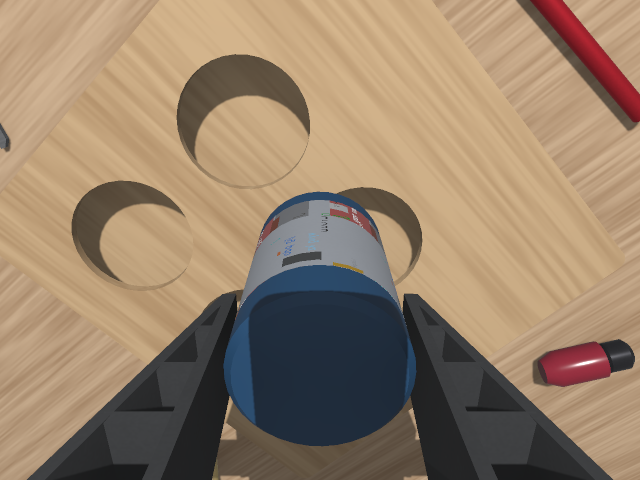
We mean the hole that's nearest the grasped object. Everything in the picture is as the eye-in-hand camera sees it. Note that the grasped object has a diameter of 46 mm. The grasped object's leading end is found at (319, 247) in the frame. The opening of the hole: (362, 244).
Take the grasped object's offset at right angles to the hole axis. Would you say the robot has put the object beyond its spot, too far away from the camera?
No

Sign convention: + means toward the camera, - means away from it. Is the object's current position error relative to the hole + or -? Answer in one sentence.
The error is +.

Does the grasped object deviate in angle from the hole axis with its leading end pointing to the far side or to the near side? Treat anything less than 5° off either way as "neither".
neither
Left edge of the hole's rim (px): (303, 250)
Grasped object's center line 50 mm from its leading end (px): (319, 322)
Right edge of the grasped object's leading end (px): (375, 242)
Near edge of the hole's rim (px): (357, 187)
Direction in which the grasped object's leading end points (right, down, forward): [0.00, -0.41, 0.91]
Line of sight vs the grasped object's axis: 25°
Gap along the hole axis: 0.0092 m
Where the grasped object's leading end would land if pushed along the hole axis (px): (319, 238)
